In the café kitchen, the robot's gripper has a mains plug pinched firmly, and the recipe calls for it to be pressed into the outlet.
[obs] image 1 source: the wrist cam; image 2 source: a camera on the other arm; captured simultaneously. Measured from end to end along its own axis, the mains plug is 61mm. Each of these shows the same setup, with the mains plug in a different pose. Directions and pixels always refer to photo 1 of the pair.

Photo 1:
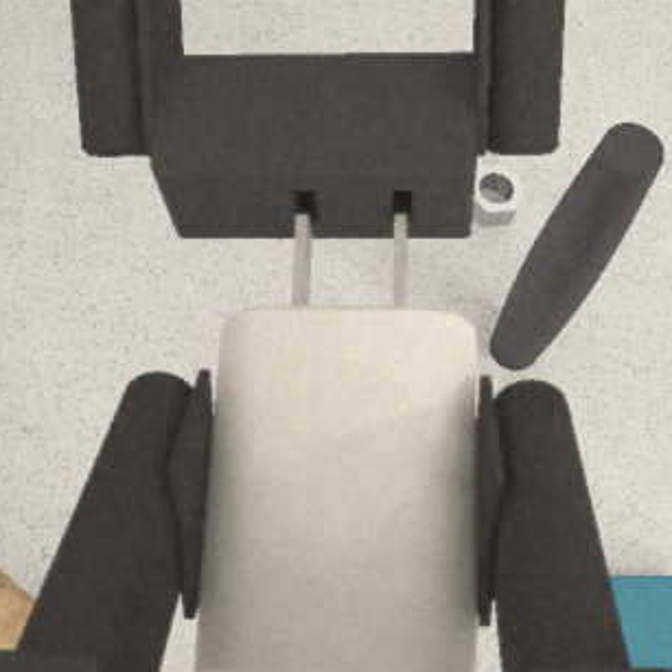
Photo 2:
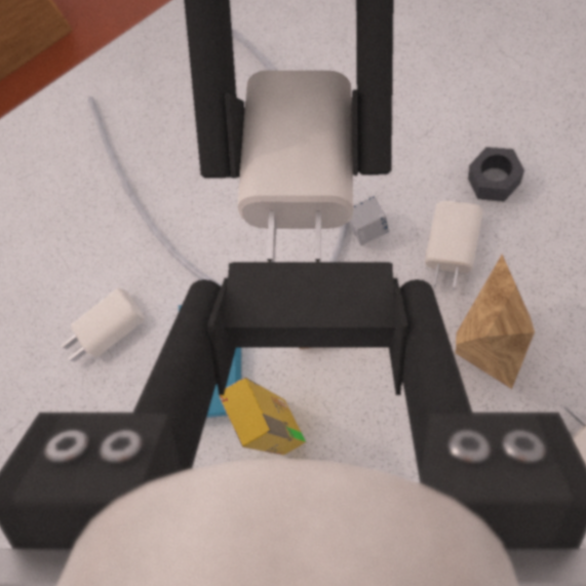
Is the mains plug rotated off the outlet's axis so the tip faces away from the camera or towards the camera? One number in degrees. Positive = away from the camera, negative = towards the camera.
-0.4

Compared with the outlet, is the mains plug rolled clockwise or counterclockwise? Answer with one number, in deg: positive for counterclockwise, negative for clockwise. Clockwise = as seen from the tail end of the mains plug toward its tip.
0.0

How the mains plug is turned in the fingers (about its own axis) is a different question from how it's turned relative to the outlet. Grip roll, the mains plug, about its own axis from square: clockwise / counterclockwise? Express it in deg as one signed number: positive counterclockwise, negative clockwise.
+2.0

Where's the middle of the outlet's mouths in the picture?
(353, 207)

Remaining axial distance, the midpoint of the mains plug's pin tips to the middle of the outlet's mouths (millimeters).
2.5 mm

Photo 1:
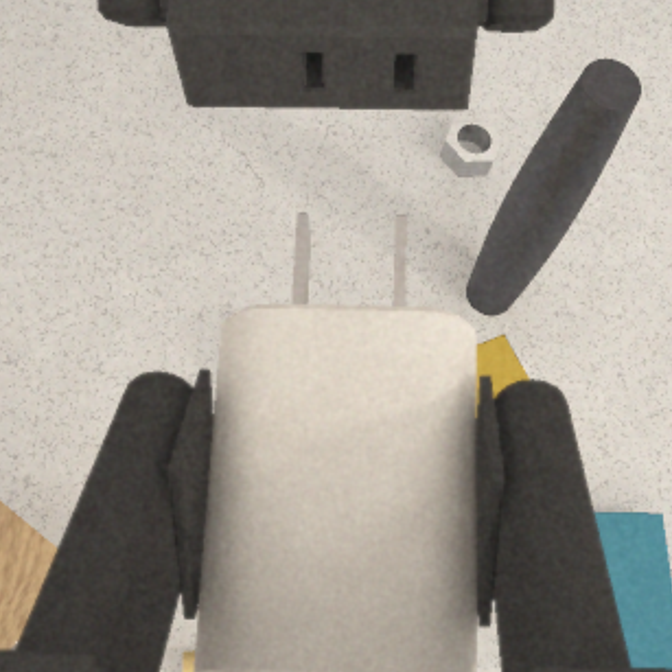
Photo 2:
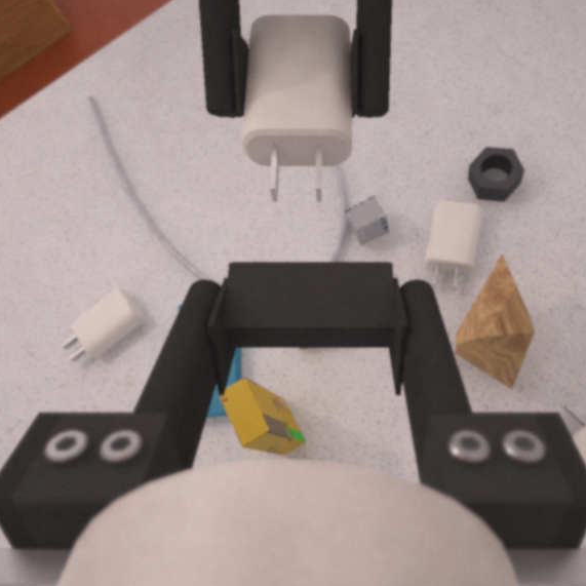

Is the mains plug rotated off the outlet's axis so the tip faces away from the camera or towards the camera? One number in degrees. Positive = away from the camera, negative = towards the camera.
0.0

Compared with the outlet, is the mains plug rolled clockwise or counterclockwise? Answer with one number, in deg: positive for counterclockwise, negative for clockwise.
0.0

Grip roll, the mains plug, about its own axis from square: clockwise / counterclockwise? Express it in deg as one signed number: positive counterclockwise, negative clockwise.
0.0

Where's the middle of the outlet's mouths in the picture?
(358, 73)

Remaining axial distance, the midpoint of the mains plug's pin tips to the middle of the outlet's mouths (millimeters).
23.9 mm

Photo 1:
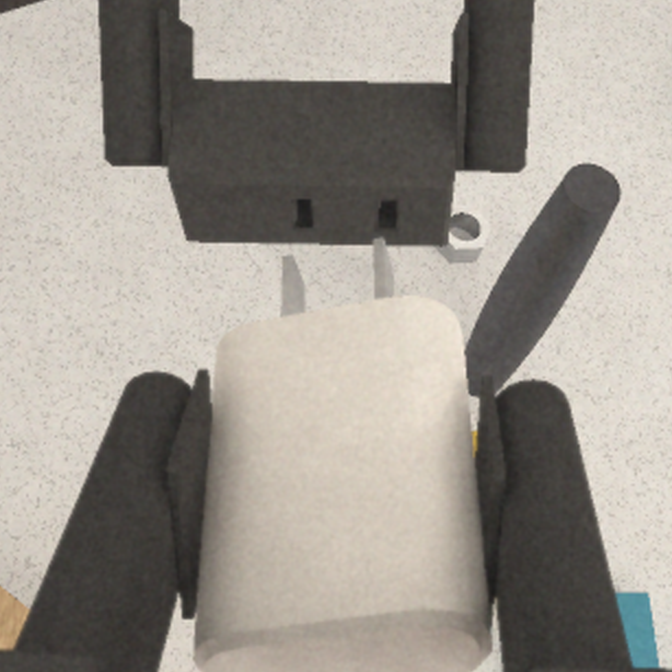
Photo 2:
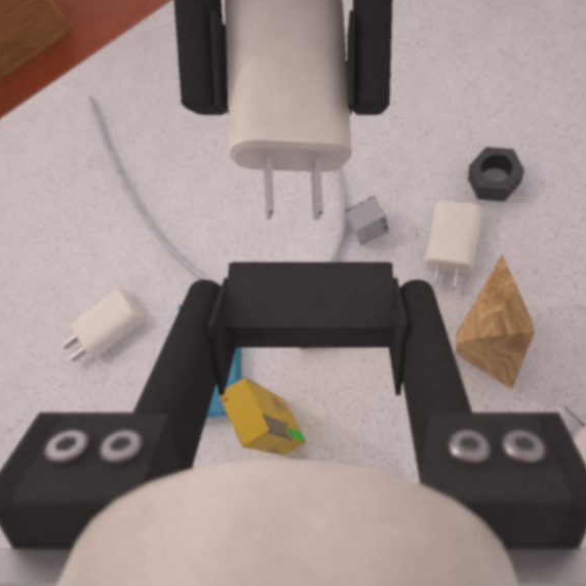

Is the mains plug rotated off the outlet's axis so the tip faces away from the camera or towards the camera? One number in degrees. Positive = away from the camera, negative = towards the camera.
+13.8

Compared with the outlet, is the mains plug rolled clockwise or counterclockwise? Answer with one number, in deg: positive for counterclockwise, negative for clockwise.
+12.6

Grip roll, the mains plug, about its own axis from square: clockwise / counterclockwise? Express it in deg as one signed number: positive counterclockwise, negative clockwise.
+12.9

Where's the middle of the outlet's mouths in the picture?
(345, 216)

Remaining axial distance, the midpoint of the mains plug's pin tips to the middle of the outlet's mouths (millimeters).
12.7 mm

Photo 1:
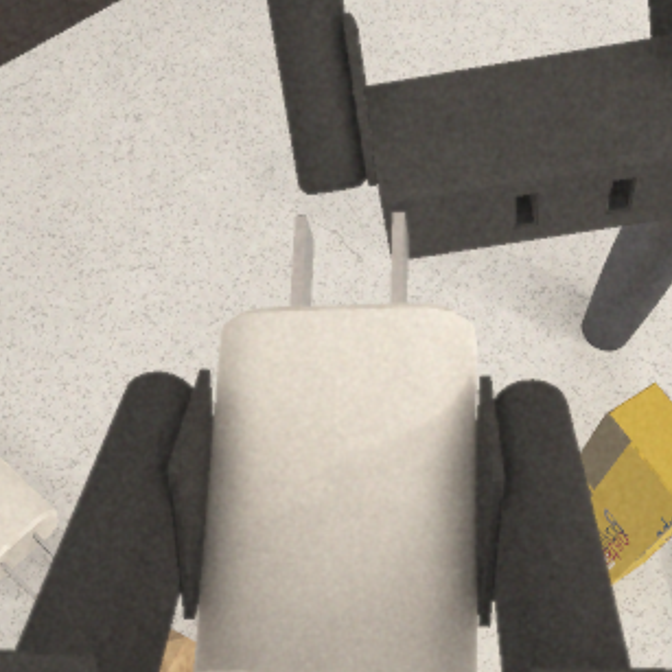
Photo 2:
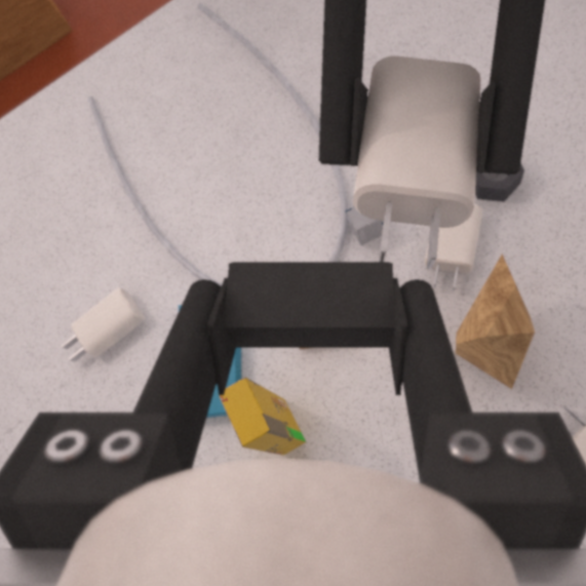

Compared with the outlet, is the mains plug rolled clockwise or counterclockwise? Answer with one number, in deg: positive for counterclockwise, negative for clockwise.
+0.3

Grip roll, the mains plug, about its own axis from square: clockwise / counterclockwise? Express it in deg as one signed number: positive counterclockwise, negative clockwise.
+6.2

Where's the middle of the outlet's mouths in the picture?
(573, 204)

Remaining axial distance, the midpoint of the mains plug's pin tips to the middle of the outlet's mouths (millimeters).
1.1 mm

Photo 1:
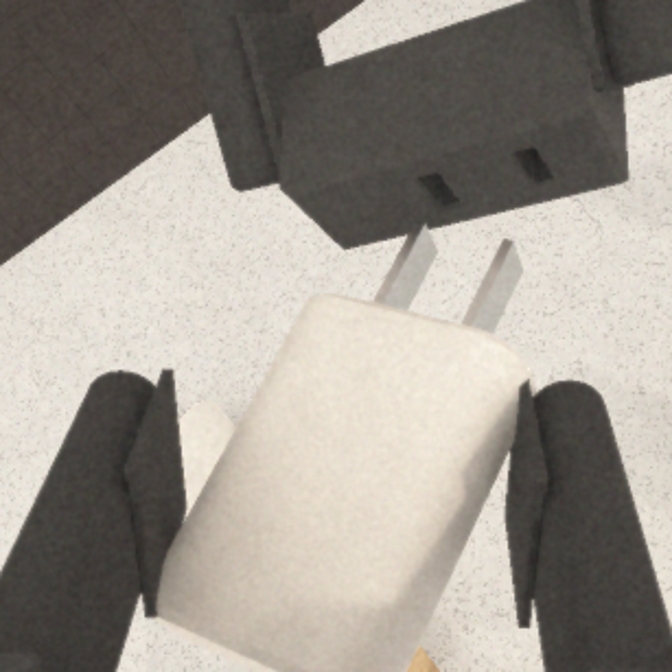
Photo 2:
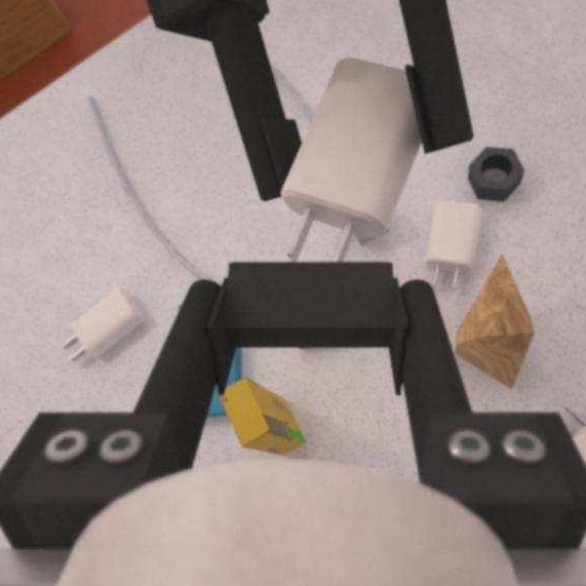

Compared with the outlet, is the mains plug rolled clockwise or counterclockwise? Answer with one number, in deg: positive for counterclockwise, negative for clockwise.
-6.9

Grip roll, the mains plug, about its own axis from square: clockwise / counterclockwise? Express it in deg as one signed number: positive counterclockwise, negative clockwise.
+20.0

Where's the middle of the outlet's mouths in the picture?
(485, 180)

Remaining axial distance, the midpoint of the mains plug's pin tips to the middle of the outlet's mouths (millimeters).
5.0 mm

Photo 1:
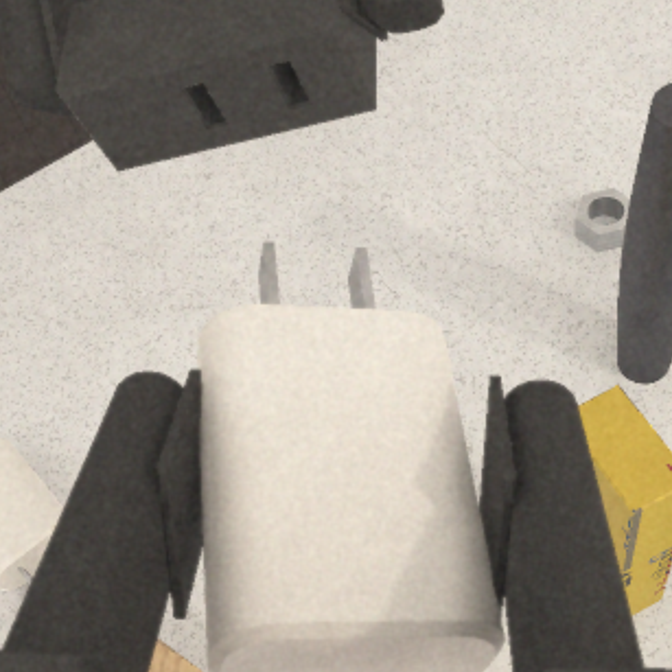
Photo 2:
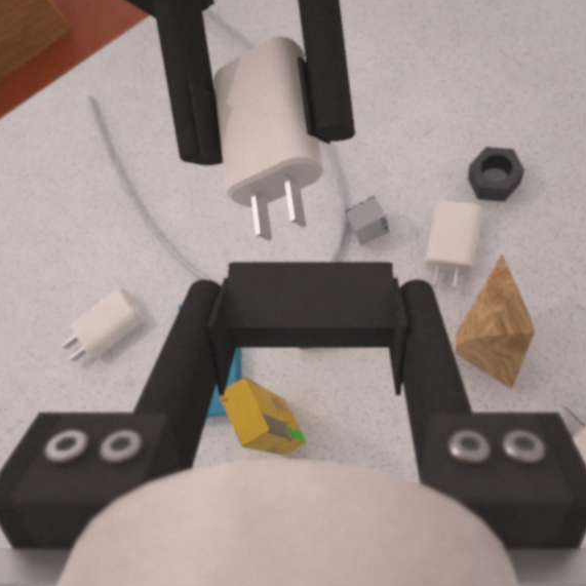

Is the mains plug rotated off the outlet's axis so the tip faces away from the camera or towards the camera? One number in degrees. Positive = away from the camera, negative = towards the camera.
+7.9

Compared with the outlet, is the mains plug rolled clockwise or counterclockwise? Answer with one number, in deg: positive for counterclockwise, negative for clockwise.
-29.7

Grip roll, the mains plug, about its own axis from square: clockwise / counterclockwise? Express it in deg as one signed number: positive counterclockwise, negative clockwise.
-11.3

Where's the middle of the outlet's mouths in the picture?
(247, 96)

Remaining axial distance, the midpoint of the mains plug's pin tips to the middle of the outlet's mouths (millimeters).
19.9 mm
